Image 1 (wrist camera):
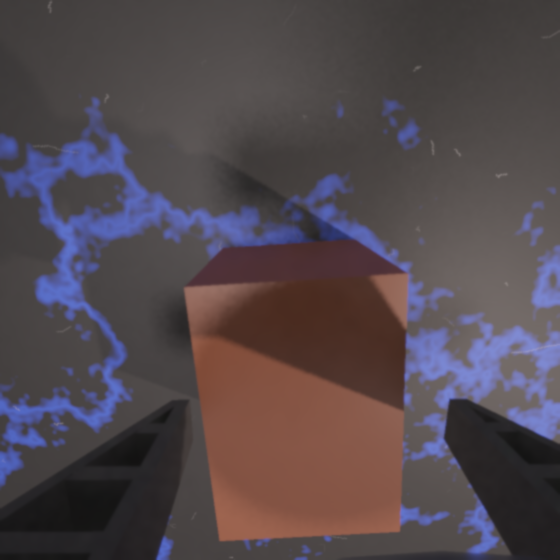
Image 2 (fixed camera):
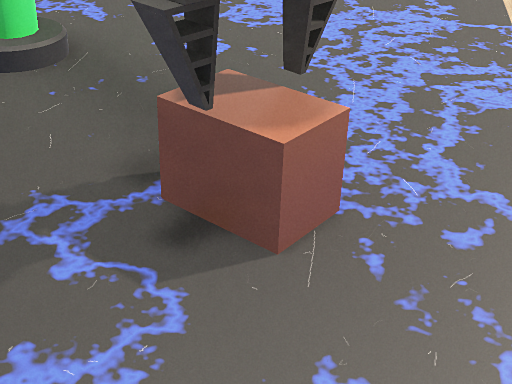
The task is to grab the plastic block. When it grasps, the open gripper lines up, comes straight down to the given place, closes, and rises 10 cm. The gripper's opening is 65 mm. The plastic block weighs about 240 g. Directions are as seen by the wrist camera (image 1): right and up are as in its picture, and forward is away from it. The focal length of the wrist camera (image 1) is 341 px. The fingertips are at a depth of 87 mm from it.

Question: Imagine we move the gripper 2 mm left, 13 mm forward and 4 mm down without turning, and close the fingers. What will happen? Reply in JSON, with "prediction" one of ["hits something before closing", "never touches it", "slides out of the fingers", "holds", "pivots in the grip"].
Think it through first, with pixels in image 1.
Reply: Open fingertips: (196, 414) and (417, 413)
Their height above the table: 54 mm
Way in: clear.
The fingers overlap it by 6 mm from their tips.
Width at the pads: 55 mm
Once gripped, the pads press on it head-on.
Weight: about 240 g
Center of mass: (297, 367), 2 mm horizontally from the middle of where it's gripped
The pads can hold that.
Answer: {"prediction": "holds"}

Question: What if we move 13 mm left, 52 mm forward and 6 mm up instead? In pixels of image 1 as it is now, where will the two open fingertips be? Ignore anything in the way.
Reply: (192, 352) and (351, 351)
